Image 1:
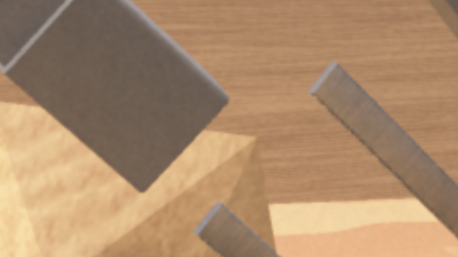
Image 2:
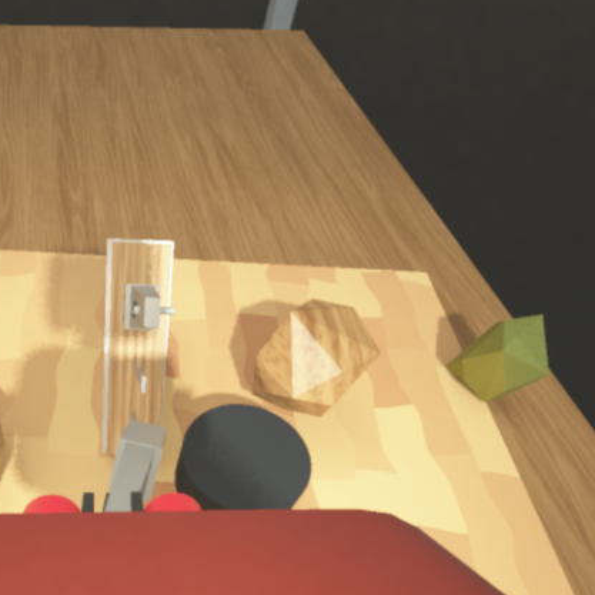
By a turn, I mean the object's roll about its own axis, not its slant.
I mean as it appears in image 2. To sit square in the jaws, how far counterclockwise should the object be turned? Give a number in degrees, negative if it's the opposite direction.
12
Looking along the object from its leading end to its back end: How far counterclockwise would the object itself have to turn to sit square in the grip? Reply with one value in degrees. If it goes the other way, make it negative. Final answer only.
-12
